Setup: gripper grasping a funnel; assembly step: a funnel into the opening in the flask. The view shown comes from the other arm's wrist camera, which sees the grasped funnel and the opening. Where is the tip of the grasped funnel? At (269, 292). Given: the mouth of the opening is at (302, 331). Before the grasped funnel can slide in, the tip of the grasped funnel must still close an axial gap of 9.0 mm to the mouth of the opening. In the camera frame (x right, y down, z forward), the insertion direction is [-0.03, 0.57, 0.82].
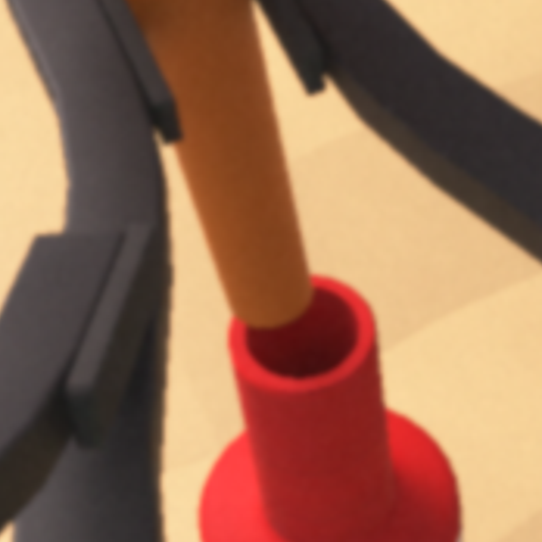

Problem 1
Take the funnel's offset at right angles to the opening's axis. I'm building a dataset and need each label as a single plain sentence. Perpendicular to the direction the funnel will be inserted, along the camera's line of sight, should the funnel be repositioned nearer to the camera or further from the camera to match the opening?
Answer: It should be repositioned further from the camera.

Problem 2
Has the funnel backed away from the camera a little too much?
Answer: No

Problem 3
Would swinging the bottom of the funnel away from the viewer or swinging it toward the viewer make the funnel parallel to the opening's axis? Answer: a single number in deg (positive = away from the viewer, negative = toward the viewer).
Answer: 2

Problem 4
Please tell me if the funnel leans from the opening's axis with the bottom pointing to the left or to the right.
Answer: Right

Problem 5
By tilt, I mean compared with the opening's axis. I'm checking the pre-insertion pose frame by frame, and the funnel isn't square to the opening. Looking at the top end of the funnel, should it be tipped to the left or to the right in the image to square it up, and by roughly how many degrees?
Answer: To the right, about 4°
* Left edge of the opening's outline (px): (244, 341)
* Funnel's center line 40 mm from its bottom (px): (196, 28)
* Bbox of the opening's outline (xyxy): [244, 285, 359, 379]
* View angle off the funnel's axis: 39°
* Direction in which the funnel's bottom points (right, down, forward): [0.04, 0.60, 0.80]
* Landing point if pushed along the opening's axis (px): (278, 340)
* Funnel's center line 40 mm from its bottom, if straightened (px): (225, 36)
